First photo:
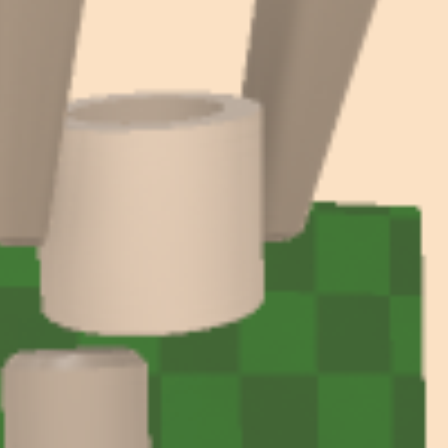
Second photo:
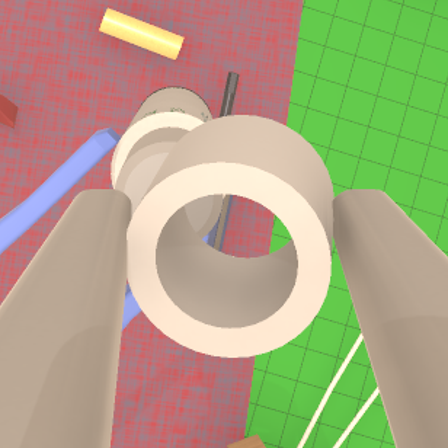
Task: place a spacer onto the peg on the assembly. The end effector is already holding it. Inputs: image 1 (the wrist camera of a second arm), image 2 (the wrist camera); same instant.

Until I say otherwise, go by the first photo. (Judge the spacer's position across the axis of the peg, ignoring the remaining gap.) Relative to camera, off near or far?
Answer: Far
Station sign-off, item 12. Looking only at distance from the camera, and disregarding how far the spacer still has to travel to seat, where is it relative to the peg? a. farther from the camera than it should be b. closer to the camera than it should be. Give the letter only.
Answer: a
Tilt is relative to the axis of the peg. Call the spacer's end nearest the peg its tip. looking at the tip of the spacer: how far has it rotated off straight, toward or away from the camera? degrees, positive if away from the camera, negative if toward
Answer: +14°
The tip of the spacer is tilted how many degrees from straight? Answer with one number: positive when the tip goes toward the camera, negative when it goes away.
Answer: -14°
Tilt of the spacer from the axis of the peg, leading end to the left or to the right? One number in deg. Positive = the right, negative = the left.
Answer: 2
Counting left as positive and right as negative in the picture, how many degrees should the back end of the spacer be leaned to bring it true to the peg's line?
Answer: -2°
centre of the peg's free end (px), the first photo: (74, 351)
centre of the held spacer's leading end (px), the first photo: (153, 304)
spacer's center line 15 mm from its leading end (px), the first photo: (147, 157)
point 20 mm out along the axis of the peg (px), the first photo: (71, 145)
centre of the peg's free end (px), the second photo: (168, 197)
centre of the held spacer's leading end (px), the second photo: (244, 200)
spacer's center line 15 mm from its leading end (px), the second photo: (230, 245)
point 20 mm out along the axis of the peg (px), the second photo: (166, 224)
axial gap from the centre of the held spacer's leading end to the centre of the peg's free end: 4 mm
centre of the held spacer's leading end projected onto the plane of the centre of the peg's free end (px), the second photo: (242, 195)
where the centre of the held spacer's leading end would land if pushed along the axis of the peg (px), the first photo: (153, 345)
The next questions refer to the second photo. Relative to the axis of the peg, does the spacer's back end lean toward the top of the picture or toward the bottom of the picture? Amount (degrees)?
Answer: down, 11 degrees
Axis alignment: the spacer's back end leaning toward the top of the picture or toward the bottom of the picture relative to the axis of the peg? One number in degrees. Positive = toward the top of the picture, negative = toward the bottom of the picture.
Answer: -11
